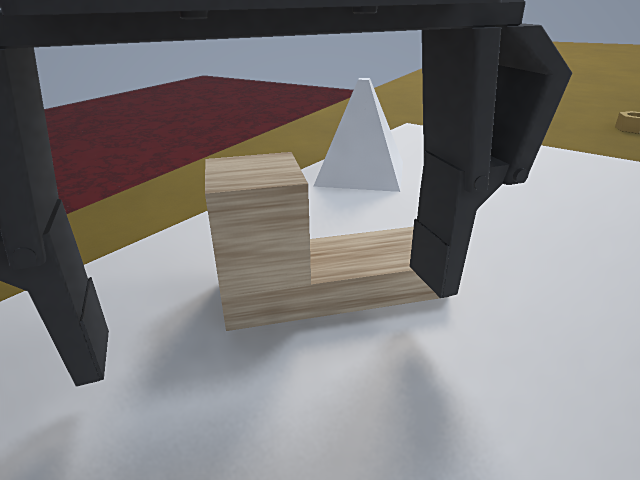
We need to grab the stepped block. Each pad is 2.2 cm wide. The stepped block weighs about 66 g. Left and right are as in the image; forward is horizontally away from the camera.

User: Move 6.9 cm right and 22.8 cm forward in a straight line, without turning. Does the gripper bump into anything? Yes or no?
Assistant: Yes
